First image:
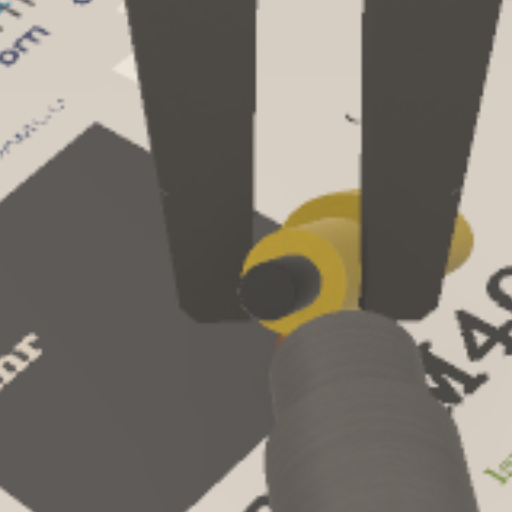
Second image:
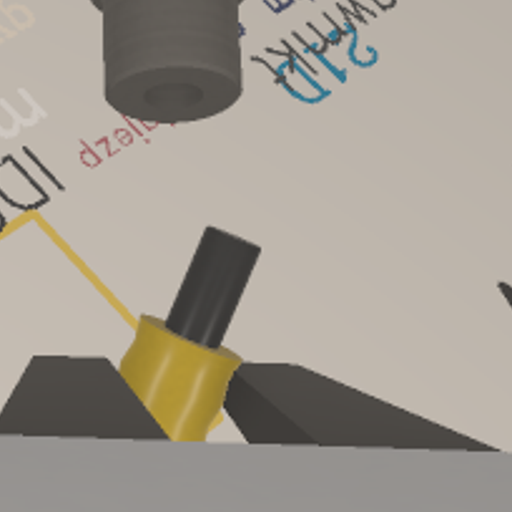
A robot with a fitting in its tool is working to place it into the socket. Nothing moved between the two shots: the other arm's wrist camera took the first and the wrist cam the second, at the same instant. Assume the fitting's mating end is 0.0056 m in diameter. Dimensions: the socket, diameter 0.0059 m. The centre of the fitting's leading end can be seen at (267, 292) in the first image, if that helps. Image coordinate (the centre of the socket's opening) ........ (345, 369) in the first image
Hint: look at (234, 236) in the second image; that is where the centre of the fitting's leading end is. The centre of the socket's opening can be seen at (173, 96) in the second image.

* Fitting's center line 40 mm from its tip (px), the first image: (355, 258)
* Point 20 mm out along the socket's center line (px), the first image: (320, 244)
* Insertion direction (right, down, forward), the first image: [-0.02, 0.59, -0.81]
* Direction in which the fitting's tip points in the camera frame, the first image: [-0.37, 0.12, -0.92]
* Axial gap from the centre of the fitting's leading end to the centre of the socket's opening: 13.9 mm
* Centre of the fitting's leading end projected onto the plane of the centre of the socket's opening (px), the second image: (227, 103)
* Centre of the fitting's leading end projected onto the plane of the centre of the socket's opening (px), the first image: (281, 381)

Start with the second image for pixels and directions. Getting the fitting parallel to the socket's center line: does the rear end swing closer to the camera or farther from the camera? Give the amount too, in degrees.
Closer, 24.7°

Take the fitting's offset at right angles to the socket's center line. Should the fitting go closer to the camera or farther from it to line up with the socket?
Closer

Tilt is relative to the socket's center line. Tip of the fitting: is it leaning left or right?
Right.

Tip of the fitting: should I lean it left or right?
Left.
